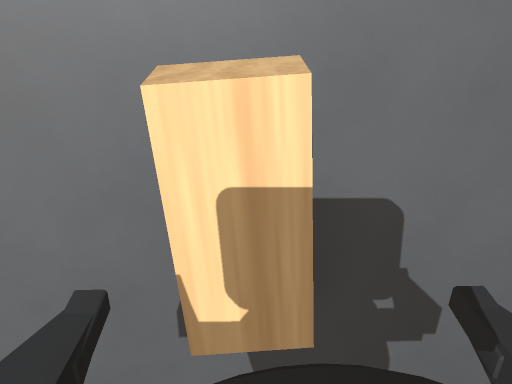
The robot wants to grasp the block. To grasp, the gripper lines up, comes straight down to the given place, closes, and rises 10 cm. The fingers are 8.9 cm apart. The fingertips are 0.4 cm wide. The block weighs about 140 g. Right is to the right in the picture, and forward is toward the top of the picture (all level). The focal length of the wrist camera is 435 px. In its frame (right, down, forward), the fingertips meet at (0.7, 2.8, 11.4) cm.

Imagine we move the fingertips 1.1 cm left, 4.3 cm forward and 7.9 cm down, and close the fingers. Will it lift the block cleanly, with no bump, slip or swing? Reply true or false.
true
